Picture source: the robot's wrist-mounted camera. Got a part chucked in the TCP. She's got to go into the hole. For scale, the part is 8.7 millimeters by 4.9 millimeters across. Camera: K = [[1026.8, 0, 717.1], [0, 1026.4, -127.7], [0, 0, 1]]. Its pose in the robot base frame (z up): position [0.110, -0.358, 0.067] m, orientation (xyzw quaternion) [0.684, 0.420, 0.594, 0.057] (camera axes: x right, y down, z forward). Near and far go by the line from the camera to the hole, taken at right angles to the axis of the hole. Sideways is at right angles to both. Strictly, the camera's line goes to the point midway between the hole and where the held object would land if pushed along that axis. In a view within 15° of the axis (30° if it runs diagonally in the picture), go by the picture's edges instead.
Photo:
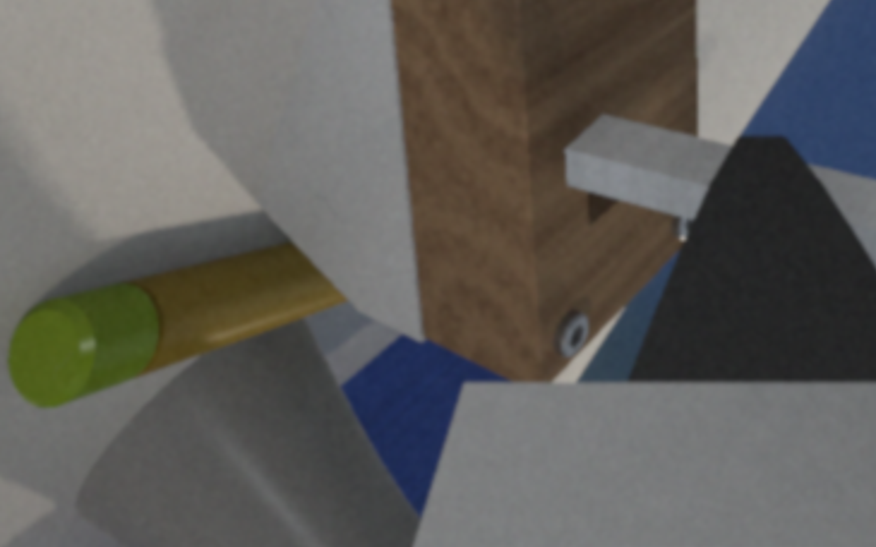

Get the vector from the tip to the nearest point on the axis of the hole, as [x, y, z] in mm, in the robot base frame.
[12.6, 0.7, 5.4]
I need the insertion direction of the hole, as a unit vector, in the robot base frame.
[0.39, -0.26, -0.88]
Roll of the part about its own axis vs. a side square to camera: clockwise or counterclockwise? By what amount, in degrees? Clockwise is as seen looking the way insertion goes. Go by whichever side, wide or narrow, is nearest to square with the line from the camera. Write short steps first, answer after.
Across its tip, its midline runs from (585, 131) to (586, 166)
Square to the camera, that would run from (591, 128) to (580, 169)
So it's rolled about 36° counterclockwise
Answer: 36° counterclockwise
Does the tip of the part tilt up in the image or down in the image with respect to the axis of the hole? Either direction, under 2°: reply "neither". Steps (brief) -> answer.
Tip at (585, 148)
30 mm back along its center line: (820, 209)
If it were straight, that would be at (810, 225)
The difference has a component of 18.4 px up in the image
At about 9.58 px/mm, that's 18.4 / 9.58 = 1.9 mm
Its tail end leans asin(1.9 / 30) = 4° that way, so its tip points down in the image
Answer: Down
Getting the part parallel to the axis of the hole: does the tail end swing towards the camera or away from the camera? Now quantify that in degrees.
4° towards
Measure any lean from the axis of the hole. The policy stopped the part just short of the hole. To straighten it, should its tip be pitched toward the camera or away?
Its tip should be pitched away from the camera.
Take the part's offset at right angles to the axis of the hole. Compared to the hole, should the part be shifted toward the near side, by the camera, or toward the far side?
Toward the far side, 13.1 mm.
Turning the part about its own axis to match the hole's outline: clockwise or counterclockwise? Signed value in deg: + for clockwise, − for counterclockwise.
0
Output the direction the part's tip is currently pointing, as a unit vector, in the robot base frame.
[0.33, -0.35, -0.88]
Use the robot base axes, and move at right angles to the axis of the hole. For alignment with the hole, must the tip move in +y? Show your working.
Move down in the image ≈ 4.1 mm, along [0.22, -0.91, 0.37]
Move away from the camera ≈ 13.1 mm, along [0.90, 0.33, 0.30]
y: 4.1 × -0.91 + 13.1 × 0.33 = 0.6 mm
Answer: Yes
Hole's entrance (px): (608, 192)
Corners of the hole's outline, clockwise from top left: (587, 192), (627, 159), (628, 192), (589, 227)
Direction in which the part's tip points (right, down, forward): [-0.91, -0.12, 0.39]
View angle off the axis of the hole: 60°
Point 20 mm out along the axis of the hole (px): (741, 240)
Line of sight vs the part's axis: 63°
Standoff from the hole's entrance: 2.5 mm
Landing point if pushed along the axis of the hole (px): (569, 143)
